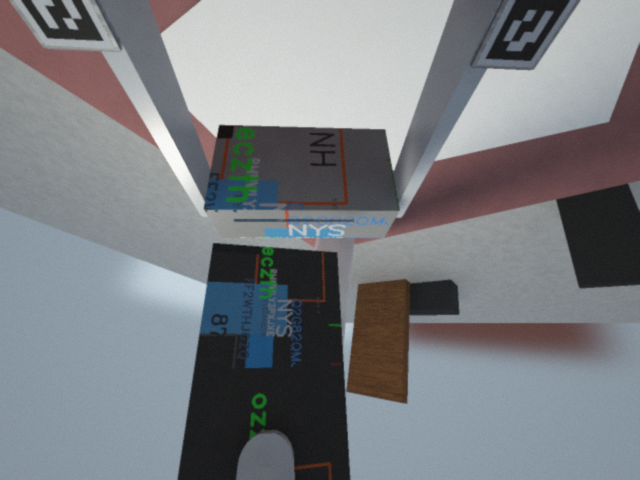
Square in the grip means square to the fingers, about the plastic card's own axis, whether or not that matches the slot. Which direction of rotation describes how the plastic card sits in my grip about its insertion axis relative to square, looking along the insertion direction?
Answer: Clockwise
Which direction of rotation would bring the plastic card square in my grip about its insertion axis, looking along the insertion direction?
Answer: Counterclockwise
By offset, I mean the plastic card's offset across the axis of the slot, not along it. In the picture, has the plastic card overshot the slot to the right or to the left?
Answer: It has overshot to the left.
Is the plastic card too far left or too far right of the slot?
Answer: left
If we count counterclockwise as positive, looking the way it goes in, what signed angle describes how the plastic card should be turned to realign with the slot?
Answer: 11°
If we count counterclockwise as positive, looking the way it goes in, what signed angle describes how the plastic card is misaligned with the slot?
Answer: -11°
